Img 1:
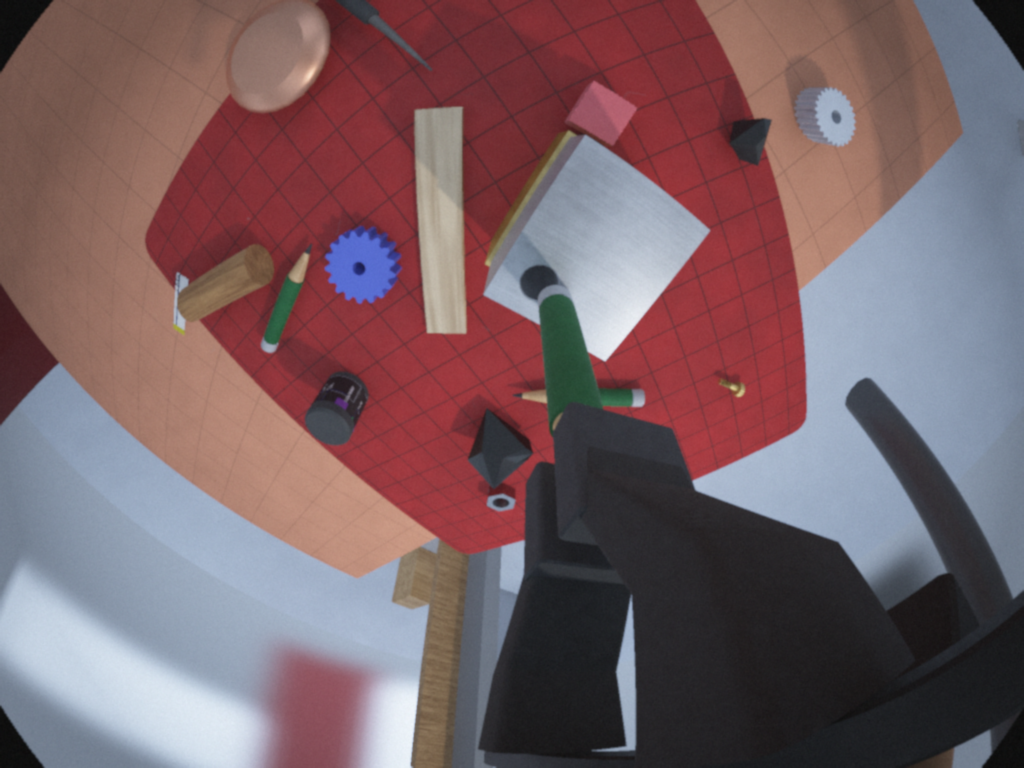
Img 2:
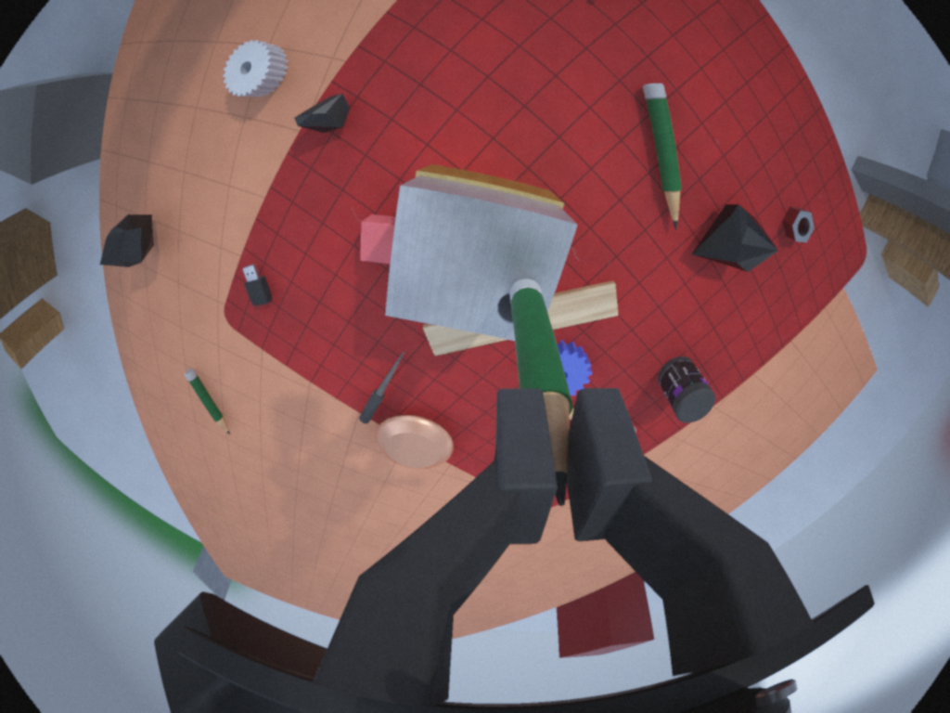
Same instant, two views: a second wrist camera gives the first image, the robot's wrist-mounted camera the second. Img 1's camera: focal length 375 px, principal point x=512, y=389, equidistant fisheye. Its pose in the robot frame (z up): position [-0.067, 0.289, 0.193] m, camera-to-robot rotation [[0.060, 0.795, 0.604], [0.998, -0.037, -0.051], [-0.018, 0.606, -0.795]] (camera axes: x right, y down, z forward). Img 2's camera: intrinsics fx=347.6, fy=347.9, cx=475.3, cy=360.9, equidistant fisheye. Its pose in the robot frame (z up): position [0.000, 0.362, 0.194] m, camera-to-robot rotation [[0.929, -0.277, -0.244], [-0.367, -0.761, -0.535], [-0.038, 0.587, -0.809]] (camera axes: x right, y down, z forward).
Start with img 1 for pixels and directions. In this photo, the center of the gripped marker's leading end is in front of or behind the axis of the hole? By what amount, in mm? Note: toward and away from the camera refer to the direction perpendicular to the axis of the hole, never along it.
7.7 mm behind
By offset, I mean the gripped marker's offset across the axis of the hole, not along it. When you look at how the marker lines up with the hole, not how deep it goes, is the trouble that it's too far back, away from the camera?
Yes
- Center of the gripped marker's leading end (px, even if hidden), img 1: x=554, y=300
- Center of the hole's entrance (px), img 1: x=539, y=283
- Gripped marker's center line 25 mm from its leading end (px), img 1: x=560, y=330
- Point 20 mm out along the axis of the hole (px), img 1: x=542, y=305
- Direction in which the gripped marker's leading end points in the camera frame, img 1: [0.02, -0.61, 0.80]
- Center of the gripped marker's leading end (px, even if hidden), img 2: x=525, y=292
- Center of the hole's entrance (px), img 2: x=514, y=308
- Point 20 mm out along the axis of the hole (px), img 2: x=516, y=331
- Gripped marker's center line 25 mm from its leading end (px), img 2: x=531, y=321
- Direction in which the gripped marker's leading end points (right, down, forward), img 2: [0.04, -0.59, 0.81]
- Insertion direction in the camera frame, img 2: [0.04, -0.59, 0.81]
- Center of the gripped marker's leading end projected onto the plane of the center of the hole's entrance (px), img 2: x=525, y=292
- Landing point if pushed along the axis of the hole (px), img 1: x=554, y=299
